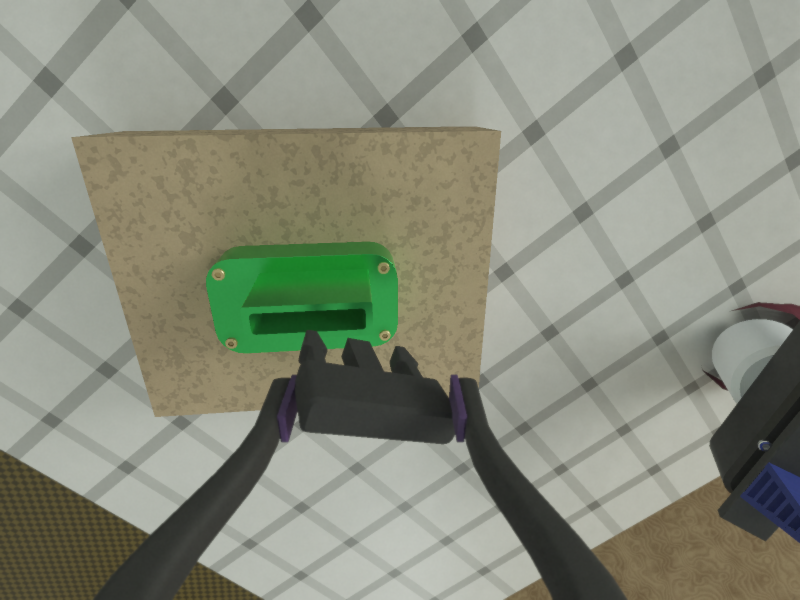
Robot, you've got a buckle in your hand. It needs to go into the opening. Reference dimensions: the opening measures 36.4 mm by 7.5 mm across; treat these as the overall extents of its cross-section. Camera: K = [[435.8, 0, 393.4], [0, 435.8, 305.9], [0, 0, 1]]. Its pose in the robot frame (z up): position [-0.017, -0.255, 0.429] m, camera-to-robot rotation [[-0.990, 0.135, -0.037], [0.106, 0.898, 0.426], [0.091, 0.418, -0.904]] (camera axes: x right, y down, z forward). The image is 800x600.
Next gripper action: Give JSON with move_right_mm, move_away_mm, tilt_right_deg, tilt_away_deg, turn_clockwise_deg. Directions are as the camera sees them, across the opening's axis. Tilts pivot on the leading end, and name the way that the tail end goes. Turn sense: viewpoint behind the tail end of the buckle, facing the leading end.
{"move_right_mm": -14.9, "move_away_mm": -2.8, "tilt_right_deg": -11, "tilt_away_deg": 1, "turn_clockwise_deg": -20}
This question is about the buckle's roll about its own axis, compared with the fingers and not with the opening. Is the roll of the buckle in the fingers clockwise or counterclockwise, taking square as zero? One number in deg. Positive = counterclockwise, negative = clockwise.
-20
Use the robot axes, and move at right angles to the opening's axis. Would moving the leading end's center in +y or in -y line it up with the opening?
-y
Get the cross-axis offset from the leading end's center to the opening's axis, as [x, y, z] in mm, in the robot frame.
[13.8, -6.3, 0.0]
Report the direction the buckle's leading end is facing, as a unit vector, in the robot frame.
[0.19, -0.03, -0.98]
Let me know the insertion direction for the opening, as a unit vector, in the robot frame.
[0.00, 0.00, -1.00]
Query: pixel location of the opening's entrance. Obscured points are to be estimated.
[308, 321]
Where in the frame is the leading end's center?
[355, 348]
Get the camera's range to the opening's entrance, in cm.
14.1 cm
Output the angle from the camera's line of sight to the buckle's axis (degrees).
32
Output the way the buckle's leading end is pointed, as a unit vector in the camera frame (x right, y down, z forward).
[-0.28, -0.41, 0.87]
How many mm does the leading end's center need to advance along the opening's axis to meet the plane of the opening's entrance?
9.8 mm
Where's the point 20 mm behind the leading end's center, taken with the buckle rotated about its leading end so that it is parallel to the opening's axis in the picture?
[355, 386]
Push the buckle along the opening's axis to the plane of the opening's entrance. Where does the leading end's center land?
[354, 333]
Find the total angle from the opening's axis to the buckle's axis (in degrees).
11
